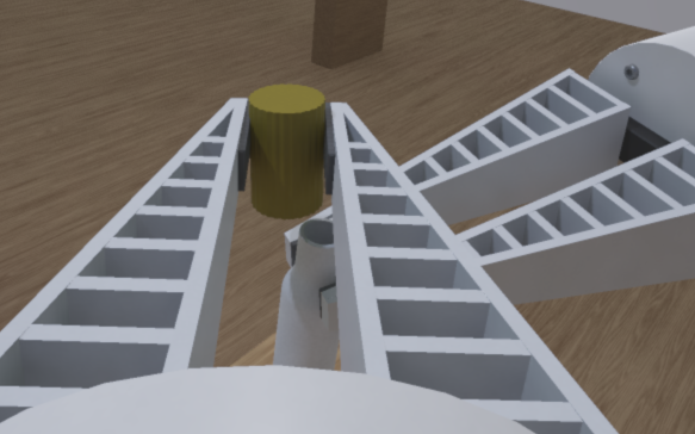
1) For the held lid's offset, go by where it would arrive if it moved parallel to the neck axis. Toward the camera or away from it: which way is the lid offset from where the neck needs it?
Away

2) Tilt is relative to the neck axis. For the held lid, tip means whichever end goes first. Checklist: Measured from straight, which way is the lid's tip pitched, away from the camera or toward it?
The tip is pitched 5° toward the camera.

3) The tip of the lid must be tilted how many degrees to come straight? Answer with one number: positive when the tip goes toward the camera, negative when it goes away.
-5°

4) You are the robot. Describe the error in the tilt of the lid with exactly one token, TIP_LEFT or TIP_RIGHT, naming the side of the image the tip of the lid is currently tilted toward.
TIP_RIGHT

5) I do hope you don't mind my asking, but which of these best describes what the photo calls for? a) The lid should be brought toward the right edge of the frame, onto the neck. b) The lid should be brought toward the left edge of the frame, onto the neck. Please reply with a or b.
a
